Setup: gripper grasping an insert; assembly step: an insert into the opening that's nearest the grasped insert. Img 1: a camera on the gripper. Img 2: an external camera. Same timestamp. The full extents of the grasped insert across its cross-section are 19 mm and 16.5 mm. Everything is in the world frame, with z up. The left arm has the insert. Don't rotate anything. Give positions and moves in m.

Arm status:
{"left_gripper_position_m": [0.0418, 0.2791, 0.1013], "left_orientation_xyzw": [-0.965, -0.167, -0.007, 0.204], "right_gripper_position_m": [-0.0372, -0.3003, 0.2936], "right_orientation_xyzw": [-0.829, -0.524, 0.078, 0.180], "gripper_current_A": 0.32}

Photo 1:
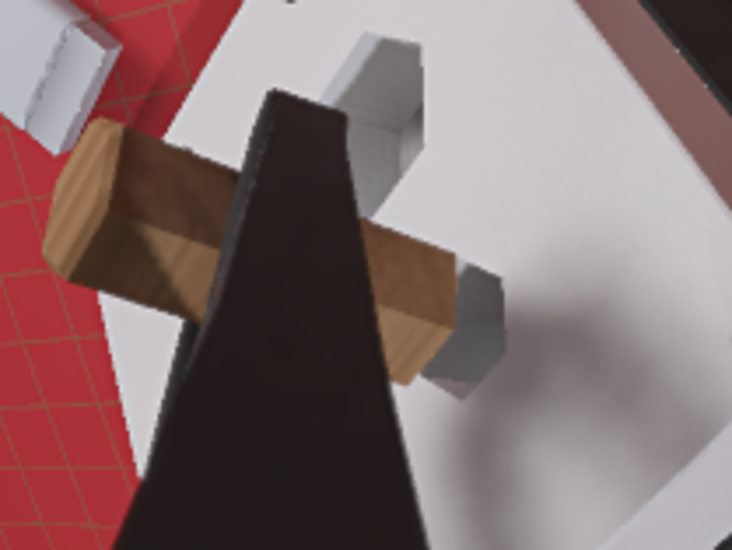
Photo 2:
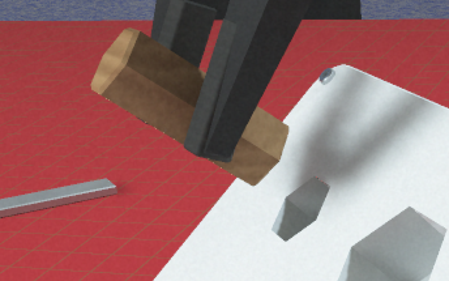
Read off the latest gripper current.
0.32 A
